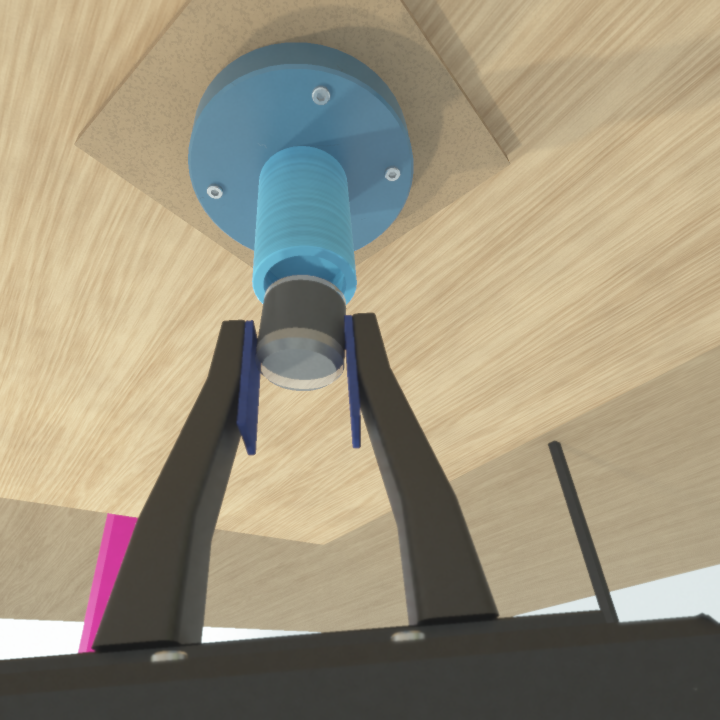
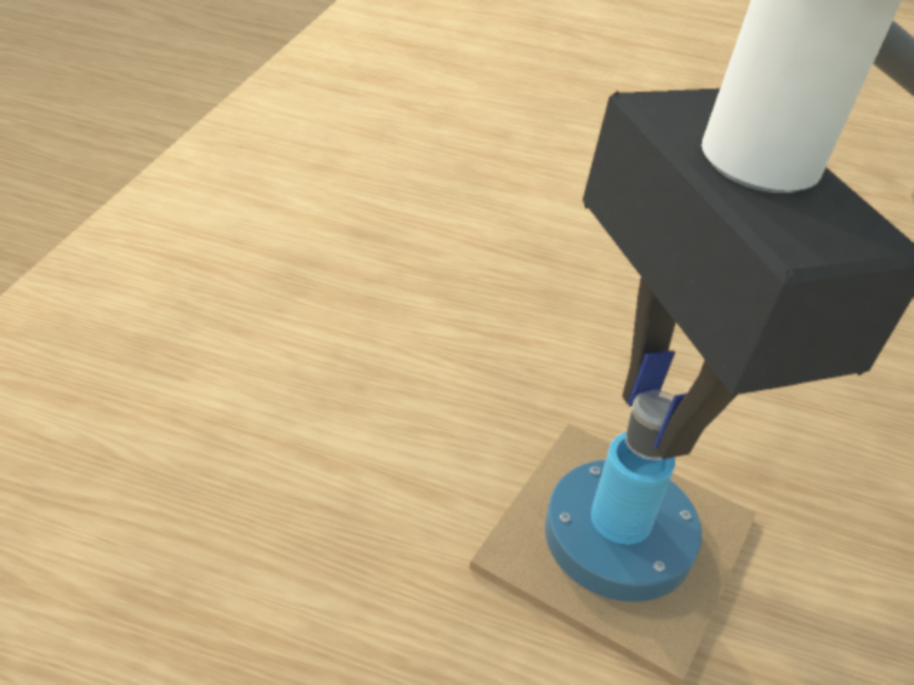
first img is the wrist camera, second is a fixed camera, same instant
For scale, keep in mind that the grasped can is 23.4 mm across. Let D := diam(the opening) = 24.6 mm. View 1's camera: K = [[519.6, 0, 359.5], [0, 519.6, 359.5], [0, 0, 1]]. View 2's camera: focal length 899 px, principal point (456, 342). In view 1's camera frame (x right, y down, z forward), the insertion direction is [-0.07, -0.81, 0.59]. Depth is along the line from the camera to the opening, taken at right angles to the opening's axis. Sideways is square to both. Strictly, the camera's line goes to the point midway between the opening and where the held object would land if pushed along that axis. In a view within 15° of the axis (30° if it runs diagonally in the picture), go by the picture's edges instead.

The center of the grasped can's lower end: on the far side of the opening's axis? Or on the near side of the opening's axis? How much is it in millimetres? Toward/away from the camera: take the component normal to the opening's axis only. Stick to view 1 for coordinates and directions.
2.0 mm to the near side
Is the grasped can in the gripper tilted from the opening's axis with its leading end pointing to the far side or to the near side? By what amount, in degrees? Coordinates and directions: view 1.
0.6° to the near side
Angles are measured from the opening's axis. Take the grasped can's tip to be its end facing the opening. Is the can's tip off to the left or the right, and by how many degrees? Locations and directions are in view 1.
The right, 4.5°
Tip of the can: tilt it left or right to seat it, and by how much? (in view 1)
Left by 4.5°
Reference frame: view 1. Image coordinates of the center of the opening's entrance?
(305, 286)
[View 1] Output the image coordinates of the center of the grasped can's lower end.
(305, 299)
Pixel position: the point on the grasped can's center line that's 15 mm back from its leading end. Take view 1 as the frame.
(302, 340)
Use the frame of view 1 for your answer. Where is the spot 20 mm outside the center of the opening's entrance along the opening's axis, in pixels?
(305, 338)
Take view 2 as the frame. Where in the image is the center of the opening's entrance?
(642, 455)
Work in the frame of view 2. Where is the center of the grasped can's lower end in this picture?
(650, 444)
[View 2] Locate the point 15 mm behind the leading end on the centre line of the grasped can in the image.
(656, 421)
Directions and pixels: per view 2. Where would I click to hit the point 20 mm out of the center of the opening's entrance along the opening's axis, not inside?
(652, 426)
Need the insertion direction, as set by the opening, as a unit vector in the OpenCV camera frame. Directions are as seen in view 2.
[-0.08, 0.74, 0.67]
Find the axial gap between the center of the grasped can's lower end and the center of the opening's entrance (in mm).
7.0
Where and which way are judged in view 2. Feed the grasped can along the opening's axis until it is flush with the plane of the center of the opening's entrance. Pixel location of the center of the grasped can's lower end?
(646, 454)
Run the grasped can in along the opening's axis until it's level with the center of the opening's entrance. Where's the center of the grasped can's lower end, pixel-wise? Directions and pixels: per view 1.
(305, 281)
